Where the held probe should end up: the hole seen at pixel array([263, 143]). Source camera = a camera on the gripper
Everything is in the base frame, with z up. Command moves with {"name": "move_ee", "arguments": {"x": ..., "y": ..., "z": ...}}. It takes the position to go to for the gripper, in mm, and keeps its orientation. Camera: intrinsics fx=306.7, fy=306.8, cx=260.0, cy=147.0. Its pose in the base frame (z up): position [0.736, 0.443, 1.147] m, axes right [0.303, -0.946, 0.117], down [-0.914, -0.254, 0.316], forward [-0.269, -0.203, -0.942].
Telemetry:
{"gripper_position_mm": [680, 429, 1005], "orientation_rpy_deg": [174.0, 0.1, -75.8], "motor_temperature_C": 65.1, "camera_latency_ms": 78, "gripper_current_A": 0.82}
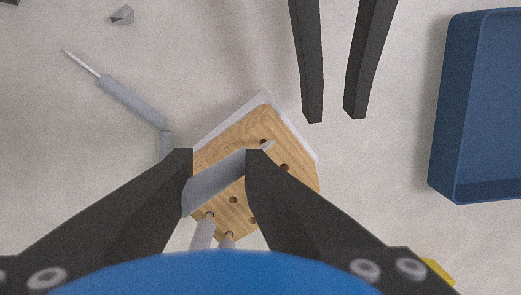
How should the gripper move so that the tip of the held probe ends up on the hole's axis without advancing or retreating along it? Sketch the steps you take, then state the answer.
Now at [680, 429, 1005]
Move by [-5, 6, -2]
x: 680 - 5 = 675
y: 429 + 6 = 435
z: 1005 - 2 = 1003
So: {"name": "move_ee", "arguments": {"x": 675, "y": 435, "z": 1003}}

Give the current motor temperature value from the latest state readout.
65.1 C
